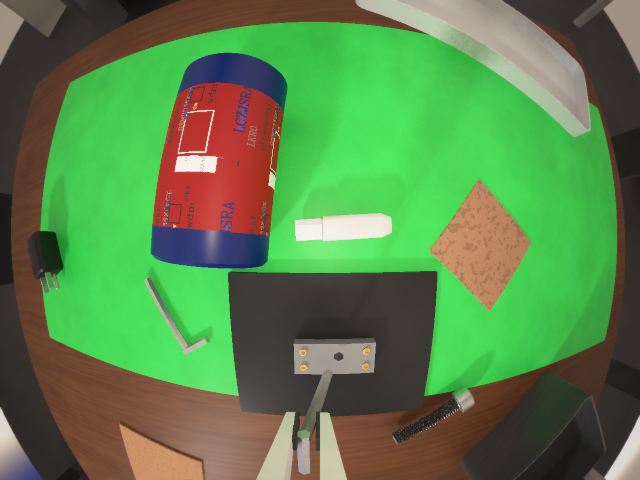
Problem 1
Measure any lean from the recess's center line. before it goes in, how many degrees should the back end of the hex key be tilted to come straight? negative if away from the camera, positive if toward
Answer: -2°
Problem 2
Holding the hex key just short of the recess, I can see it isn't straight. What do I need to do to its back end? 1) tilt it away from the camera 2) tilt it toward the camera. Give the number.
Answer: 1
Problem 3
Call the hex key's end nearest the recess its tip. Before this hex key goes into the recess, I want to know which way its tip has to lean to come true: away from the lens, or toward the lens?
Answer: Toward the lens
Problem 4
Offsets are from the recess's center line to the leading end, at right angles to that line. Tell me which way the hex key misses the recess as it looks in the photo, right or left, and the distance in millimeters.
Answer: Left, 7 millimeters
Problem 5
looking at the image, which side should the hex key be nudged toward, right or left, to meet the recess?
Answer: right
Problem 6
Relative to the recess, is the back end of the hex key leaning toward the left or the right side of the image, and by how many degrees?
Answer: Toward the left side, 11 degrees
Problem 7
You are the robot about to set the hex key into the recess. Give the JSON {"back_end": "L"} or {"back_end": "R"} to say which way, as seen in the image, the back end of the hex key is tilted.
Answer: {"back_end": "L"}
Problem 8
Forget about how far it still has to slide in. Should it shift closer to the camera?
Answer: Yes
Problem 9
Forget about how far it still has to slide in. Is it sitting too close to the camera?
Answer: No
